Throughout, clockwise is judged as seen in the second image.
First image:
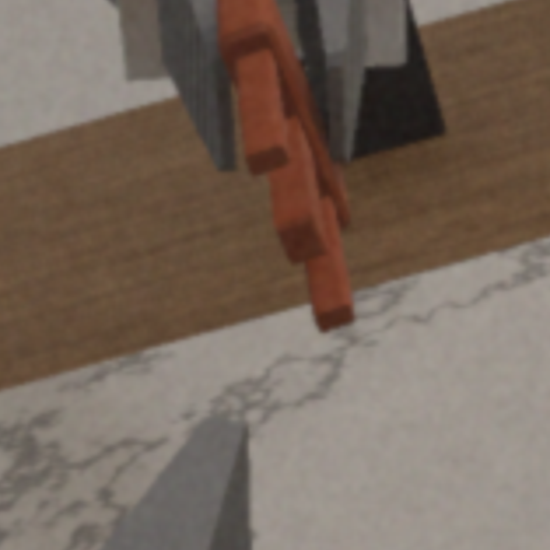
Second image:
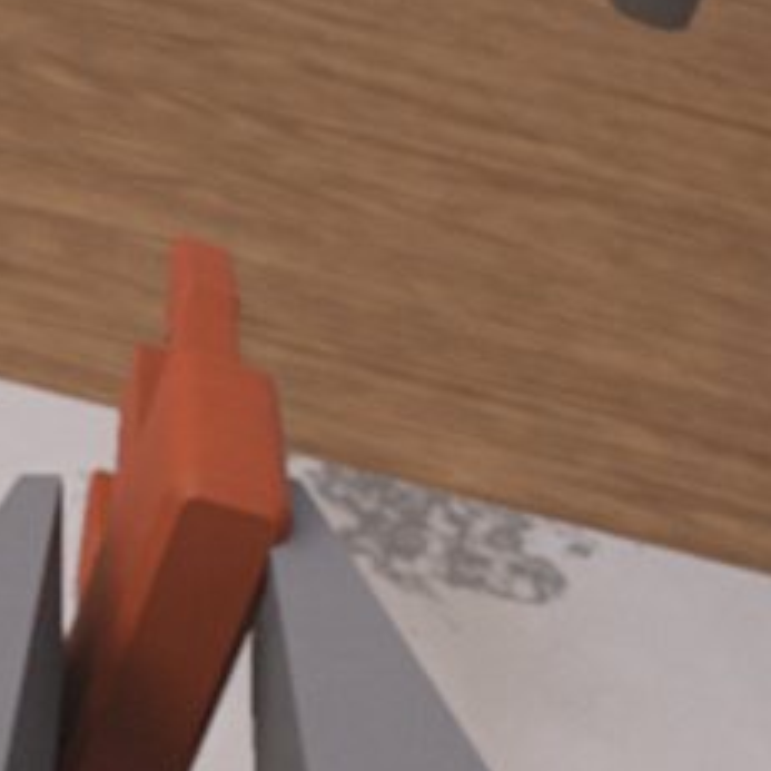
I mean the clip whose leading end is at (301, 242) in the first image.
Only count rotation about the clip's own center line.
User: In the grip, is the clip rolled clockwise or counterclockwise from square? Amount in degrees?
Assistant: 17.5° clockwise
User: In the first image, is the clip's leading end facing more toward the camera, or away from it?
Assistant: toward
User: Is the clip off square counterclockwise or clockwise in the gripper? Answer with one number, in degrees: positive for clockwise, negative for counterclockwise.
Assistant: 17.5
